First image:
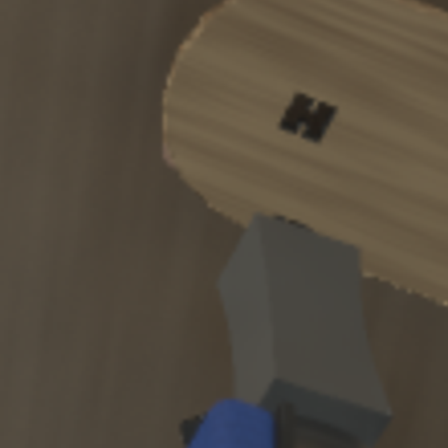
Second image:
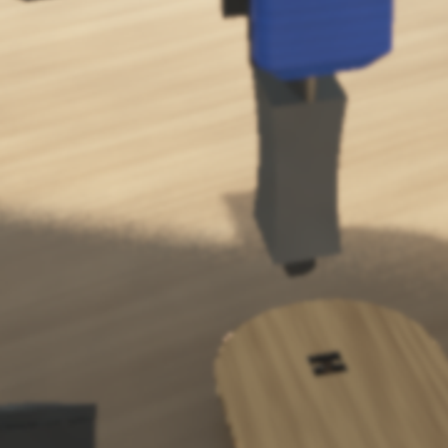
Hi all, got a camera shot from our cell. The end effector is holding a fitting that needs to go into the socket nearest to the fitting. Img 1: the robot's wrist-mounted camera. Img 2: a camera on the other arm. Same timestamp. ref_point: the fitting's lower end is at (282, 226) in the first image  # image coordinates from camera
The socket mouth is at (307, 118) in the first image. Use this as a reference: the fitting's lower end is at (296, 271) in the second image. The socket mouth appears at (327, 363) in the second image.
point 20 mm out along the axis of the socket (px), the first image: (313, 228)
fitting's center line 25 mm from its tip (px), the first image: (307, 407)
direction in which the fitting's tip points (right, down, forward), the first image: [0.01, -0.48, 0.88]
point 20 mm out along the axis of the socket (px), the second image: (328, 241)
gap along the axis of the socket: 15.3 mm
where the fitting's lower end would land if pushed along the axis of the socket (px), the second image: (296, 363)
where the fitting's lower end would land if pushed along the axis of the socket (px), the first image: (280, 143)

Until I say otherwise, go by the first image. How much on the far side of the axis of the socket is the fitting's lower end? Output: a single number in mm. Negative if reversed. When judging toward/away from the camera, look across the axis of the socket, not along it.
+3.0

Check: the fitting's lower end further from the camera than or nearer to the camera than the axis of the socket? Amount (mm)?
further, 3.0 mm

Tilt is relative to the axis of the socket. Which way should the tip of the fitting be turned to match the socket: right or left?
Right

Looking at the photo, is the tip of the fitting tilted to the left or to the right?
To the left.

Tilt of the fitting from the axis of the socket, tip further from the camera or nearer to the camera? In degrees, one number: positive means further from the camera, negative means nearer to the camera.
-2

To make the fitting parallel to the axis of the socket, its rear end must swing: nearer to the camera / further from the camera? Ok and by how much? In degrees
nearer, 2 deg

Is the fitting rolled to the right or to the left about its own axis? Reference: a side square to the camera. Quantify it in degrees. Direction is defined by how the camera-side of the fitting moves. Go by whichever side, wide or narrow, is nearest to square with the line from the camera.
Can't tell exactly from this view: somewhere between 11 deg right and 40 deg right. I'd look again from closer, or from another side.

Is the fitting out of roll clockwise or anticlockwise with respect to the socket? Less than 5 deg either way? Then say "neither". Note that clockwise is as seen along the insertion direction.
neither

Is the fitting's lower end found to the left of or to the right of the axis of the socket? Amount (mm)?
left, 2.9 mm

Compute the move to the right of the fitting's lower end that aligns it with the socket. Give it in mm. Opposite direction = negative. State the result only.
+2.9
